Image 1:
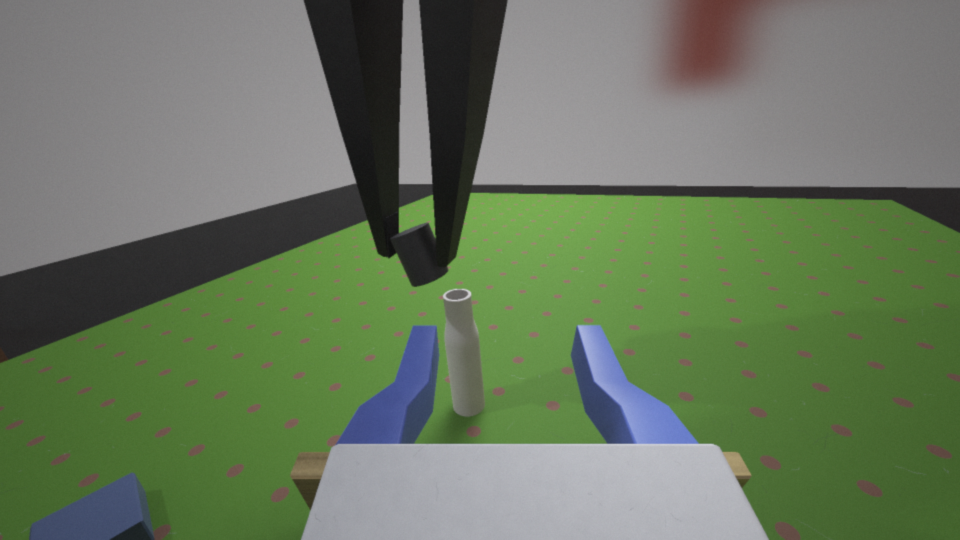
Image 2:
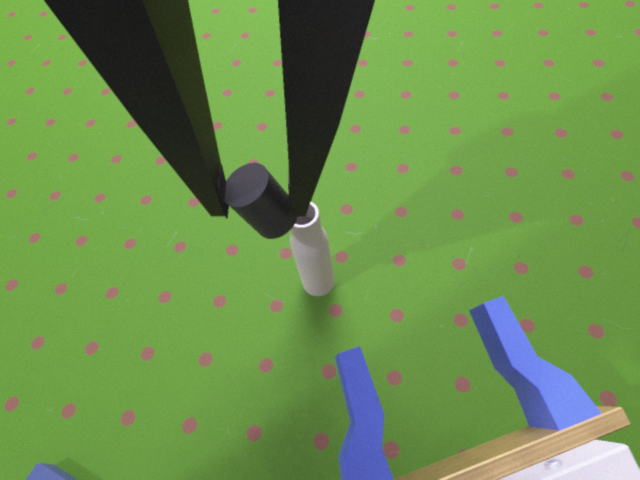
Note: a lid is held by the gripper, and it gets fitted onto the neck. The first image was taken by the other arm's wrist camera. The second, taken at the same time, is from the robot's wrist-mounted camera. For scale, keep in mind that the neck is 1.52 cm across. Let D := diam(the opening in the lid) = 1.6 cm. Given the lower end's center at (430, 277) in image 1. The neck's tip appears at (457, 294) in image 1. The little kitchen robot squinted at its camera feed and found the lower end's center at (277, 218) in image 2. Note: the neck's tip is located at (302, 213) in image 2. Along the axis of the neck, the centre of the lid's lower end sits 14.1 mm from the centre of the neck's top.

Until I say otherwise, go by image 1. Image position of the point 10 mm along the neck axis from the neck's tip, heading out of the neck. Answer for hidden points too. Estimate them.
(455, 277)
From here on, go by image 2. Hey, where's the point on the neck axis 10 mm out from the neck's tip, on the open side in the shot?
(299, 201)
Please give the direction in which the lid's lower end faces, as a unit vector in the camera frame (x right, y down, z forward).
[0.40, 0.46, 0.79]
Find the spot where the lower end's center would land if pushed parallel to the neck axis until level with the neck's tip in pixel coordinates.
(282, 234)
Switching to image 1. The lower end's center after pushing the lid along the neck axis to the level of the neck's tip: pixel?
(433, 302)
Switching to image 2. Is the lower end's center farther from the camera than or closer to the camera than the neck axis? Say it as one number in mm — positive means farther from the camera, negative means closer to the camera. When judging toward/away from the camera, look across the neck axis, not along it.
-8
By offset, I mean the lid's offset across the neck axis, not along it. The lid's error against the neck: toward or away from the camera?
Toward
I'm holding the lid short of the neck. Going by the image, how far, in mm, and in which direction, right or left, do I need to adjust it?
11 mm, right
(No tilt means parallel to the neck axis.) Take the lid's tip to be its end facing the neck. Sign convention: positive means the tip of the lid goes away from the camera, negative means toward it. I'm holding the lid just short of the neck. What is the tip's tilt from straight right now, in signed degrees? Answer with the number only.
-5
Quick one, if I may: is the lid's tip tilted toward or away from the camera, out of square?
Toward
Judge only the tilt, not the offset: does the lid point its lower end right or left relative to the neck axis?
right
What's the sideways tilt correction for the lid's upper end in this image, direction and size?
Right, 17°
